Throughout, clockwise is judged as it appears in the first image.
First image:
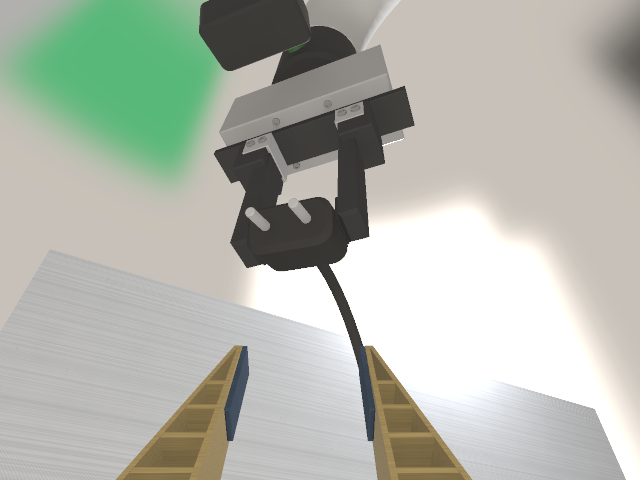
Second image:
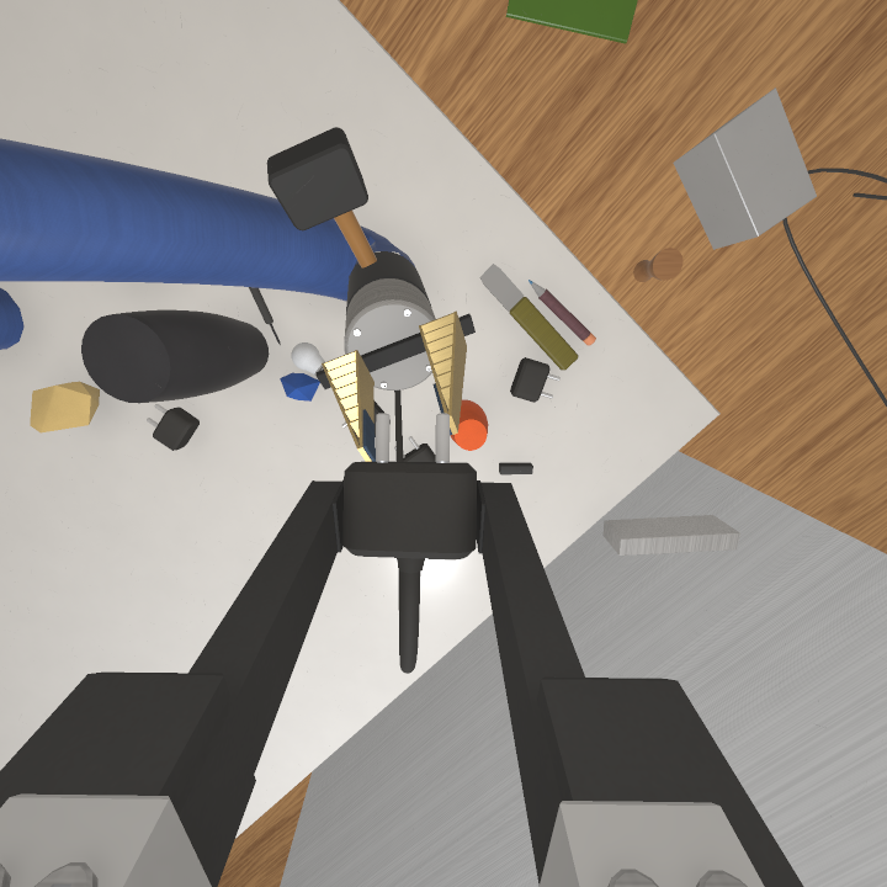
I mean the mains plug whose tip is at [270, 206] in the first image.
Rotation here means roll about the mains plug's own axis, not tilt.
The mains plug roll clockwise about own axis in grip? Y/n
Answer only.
yes
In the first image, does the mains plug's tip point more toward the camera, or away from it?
toward
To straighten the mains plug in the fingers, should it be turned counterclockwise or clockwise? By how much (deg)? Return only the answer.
counterclockwise, 5°
